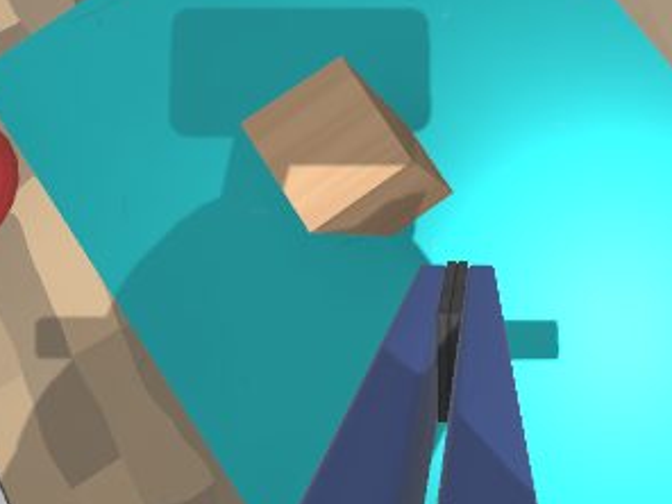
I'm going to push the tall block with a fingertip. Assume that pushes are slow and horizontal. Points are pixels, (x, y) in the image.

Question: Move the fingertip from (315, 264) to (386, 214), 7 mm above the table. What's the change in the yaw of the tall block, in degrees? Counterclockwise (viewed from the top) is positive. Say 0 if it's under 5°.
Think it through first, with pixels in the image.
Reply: In the image, it goes mostly right.
The center of mass is at (372, 166). Projected to the push's height, it's at (398, 179).
The push's line passes below the center of mass.
Pushing right, below the center of mass, turns it counterclockwise.
Answer: 18
